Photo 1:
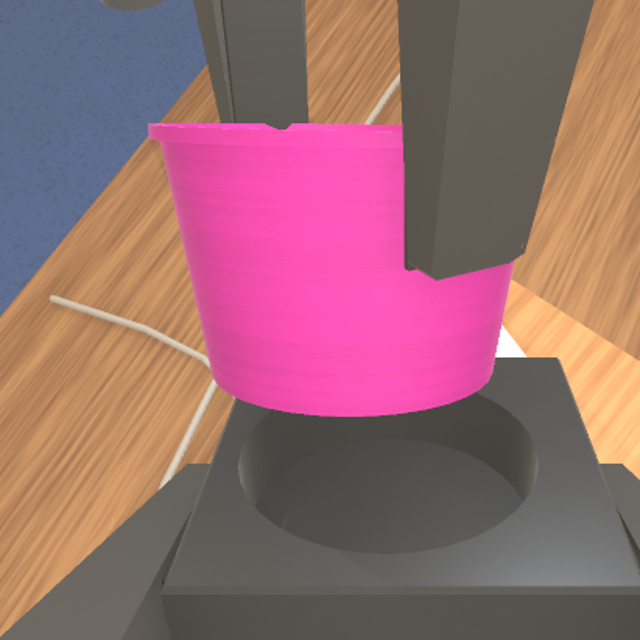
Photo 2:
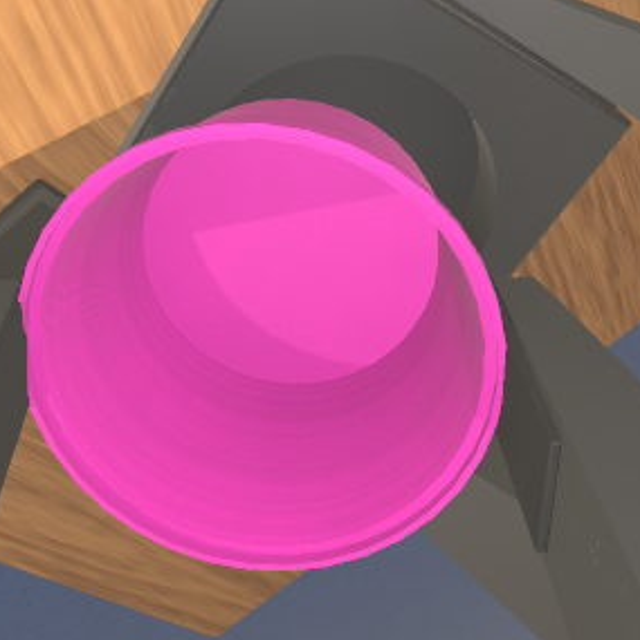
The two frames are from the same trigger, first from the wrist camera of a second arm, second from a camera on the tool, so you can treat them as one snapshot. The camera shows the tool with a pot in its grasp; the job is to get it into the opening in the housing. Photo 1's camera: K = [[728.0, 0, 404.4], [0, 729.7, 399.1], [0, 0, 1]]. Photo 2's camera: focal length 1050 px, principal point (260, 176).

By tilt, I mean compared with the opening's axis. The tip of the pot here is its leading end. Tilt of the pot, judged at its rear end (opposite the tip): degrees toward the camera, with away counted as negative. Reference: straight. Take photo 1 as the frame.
-9.9°
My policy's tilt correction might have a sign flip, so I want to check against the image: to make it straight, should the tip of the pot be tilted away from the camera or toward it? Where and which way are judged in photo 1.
The tip should be tilted away from the camera.
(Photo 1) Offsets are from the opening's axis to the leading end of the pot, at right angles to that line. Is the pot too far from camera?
Yes
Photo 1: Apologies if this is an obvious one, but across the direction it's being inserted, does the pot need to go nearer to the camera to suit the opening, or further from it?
nearer
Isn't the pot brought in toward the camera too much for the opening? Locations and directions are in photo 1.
No
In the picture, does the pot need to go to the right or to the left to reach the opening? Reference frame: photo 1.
It needs to go to the right.
